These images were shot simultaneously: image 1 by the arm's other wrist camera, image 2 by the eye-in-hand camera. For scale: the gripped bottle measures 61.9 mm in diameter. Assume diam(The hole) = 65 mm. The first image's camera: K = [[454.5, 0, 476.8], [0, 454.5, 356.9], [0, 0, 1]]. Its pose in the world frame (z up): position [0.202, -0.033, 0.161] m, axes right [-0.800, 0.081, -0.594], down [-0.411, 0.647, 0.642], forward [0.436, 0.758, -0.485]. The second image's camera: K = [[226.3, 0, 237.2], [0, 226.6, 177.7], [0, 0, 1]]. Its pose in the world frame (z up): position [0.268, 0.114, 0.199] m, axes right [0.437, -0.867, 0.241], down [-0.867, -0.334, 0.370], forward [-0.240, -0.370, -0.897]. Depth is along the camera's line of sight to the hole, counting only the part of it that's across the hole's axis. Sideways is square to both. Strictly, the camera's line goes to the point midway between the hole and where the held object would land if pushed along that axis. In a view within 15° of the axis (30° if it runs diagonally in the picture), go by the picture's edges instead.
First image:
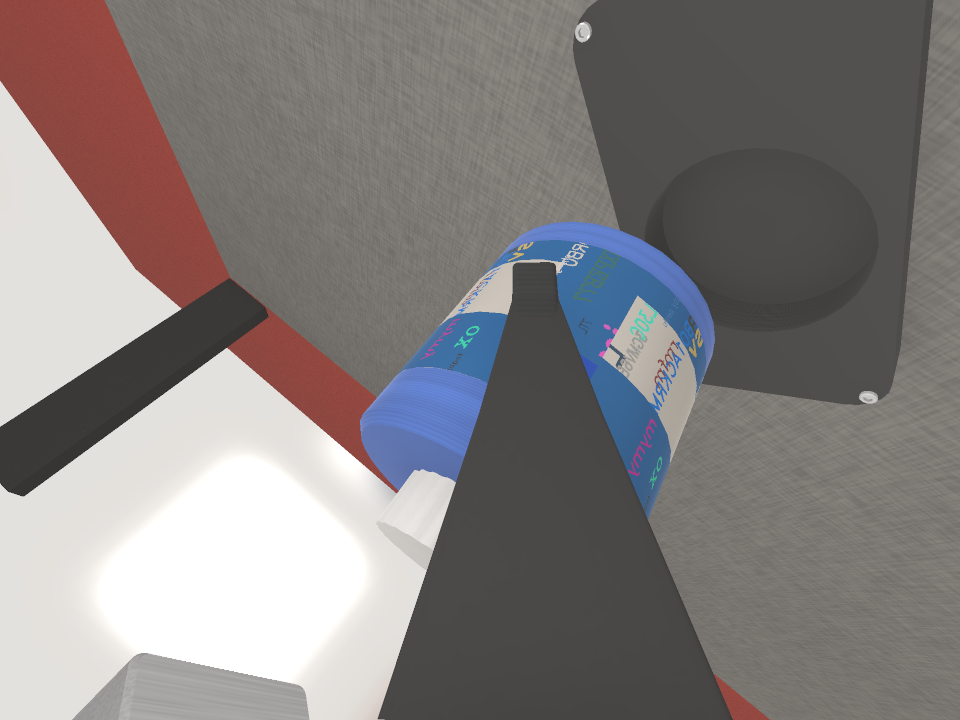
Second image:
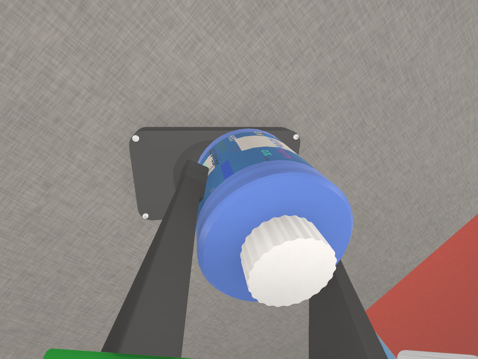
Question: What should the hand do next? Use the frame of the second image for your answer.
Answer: Tilt the gripped bottle's tail end 4° to the right, pivoting on its leading end. Move the gripped bottle 21.4 mm to the left and 12.7 mm away from the viewer. Then guide it straight in.
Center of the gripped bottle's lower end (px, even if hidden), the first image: (595, 316)
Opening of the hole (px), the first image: (744, 251)
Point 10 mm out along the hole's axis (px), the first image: (734, 268)
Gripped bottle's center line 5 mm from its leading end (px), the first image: (587, 328)
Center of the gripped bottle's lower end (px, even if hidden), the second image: (244, 176)
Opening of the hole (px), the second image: (211, 177)
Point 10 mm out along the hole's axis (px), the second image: (213, 181)
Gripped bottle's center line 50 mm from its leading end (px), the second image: (268, 225)
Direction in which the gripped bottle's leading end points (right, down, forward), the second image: [-0.18, -0.43, 0.88]
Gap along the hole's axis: 54.2 mm
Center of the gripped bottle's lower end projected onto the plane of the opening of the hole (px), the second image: (227, 153)
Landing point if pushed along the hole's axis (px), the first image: (670, 220)
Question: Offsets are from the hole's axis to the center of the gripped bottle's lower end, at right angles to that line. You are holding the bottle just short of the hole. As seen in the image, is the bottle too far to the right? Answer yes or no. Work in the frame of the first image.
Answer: No
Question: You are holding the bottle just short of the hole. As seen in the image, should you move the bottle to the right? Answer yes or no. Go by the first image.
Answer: Yes
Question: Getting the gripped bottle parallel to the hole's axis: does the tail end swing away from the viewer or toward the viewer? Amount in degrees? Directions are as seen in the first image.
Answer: 0°
